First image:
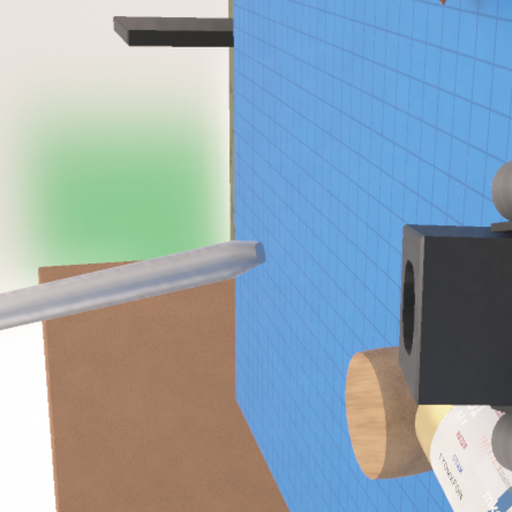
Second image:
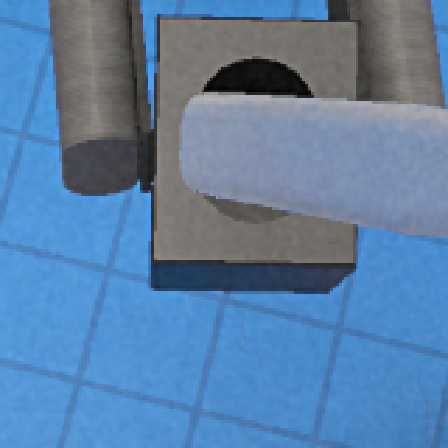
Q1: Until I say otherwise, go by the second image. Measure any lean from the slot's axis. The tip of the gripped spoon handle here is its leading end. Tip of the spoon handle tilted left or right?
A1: Left
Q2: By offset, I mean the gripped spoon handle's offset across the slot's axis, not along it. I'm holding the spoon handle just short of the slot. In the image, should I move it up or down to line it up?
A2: up
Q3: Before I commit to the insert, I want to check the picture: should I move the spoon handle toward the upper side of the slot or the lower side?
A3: Move it toward the upper side in the picture.
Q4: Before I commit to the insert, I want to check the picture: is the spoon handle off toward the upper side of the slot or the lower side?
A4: It's off toward the lower side in the picture.
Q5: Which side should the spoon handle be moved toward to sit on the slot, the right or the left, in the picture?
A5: right
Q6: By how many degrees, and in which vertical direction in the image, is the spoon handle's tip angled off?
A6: 9° up
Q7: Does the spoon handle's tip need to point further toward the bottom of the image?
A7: Yes
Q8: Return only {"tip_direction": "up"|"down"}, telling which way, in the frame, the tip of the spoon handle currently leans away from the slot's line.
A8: {"tip_direction": "up"}
